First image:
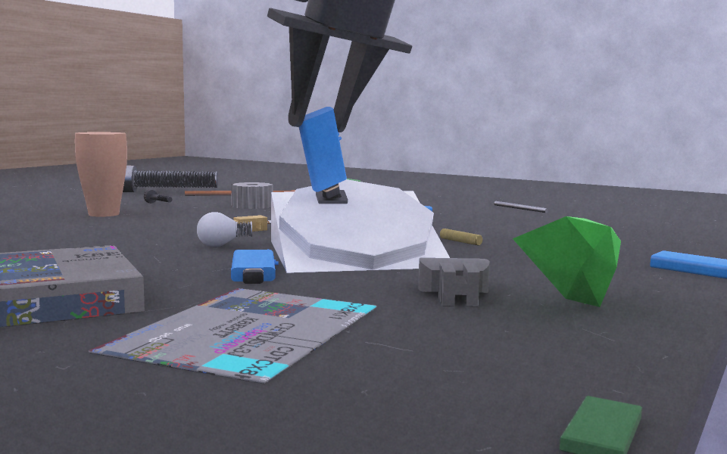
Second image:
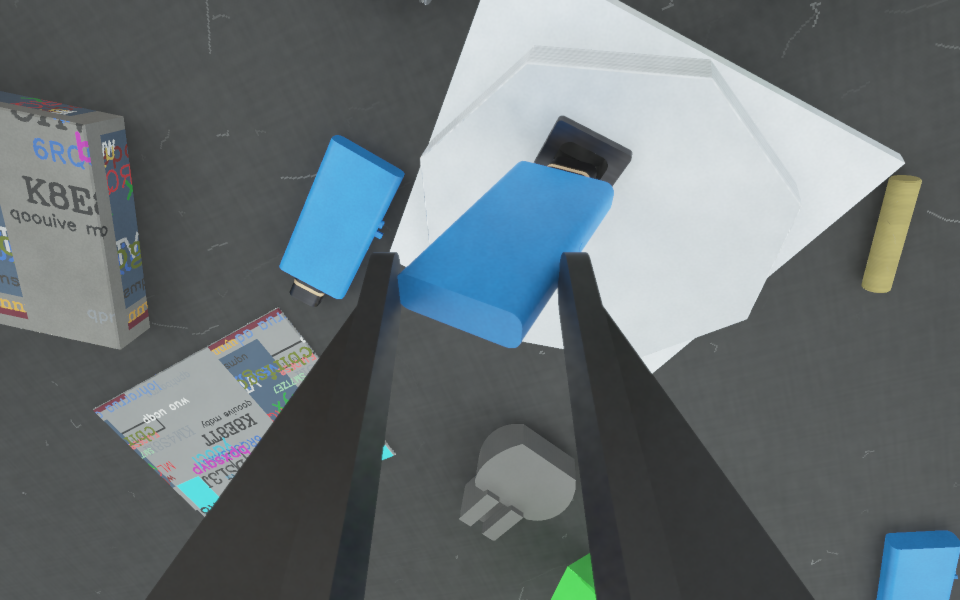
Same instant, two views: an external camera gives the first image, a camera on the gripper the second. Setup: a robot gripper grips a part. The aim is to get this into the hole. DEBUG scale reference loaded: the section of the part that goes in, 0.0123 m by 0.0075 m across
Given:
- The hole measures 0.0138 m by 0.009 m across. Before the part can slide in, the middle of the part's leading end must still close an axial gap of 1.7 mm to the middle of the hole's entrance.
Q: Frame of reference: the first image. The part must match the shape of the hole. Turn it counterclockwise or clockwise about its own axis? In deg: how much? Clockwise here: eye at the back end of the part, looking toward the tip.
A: 22° clockwise

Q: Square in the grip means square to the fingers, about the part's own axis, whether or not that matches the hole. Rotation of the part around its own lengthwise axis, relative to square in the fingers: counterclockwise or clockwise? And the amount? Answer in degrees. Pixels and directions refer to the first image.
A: 2° clockwise

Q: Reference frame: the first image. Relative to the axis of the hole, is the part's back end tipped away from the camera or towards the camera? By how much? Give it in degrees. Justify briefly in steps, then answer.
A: If it were straight, the part would be seen about 63° from end-on
It's seen about 62° from end-on
Its back end leans 63 - 62 = 1° towards the camera, so its tip points away from the camera
Answer: 1° towards

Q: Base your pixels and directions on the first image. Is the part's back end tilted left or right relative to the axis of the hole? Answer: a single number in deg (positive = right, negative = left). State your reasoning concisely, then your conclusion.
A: Tip at [331, 194]
50 mm back along its center line: [319, 132]
If it were straight, that would be at [336, 130]
The difference has a component of 17.5 px left
At about 1.44 px/mm, that's 17.5 / 1.44 = 12.2 mm
Its back end leans asin(12.2 / 50) = 14° that way, so its tip points right
Answer: -14

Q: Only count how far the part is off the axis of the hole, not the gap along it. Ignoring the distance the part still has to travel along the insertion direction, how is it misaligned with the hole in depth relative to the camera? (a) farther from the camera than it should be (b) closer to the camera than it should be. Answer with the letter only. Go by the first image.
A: b

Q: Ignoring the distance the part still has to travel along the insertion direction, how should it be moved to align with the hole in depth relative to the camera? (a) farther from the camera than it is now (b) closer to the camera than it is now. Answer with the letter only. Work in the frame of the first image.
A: a
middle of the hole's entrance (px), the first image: [331, 195]
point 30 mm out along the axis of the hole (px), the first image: [334, 157]
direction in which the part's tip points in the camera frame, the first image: [0.16, 0.84, 0.52]
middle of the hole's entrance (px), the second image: [580, 163]
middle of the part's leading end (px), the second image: [574, 172]
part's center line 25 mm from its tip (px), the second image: [537, 214]
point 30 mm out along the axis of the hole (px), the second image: [563, 232]
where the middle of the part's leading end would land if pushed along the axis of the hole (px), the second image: [575, 169]
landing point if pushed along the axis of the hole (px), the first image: [331, 196]
